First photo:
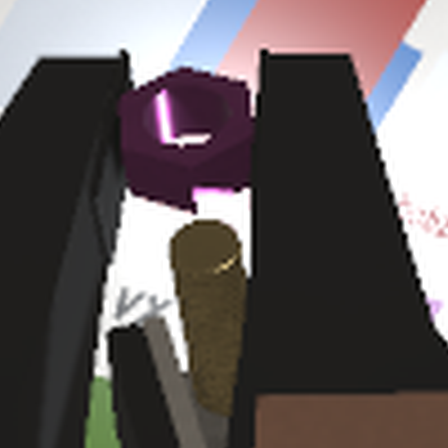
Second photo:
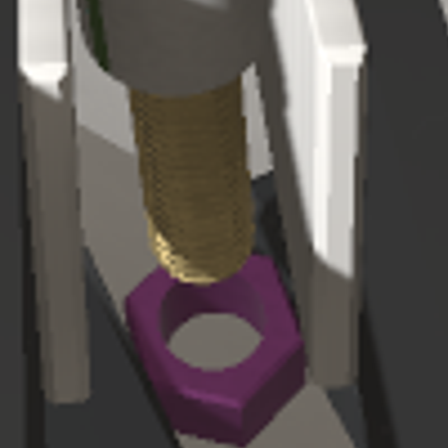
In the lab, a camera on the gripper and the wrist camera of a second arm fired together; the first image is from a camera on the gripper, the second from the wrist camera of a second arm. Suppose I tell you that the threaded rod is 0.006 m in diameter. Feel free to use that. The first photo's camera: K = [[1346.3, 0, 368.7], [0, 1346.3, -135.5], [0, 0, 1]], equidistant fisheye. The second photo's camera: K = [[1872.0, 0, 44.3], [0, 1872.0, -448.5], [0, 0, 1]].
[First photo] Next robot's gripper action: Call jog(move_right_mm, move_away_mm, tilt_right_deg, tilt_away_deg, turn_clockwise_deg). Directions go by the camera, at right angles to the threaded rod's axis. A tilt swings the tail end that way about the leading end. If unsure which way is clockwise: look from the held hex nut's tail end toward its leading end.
jog(0.0, 0.0, 0, 0, 0)

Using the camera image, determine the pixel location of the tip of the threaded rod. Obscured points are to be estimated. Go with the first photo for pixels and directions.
(204, 243)

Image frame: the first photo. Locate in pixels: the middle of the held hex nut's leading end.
(192, 164)

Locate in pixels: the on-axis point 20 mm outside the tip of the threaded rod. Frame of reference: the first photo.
(176, 47)

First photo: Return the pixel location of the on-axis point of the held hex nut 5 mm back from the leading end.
(186, 115)

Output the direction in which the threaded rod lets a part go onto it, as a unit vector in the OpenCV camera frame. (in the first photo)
[0.02, 0.85, 0.52]

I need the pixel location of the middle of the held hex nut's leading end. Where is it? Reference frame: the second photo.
(211, 317)

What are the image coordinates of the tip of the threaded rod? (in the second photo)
(202, 237)

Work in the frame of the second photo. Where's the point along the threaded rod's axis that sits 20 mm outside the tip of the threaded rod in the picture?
(222, 410)

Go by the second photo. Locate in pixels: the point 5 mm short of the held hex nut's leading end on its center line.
(216, 360)

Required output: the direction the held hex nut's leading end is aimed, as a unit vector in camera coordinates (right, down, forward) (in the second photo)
[-0.11, -0.78, -0.62]

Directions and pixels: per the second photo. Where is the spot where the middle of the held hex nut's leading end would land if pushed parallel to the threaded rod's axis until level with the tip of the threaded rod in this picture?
(202, 237)

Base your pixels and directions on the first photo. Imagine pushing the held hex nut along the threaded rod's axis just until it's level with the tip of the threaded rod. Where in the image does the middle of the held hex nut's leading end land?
(204, 243)
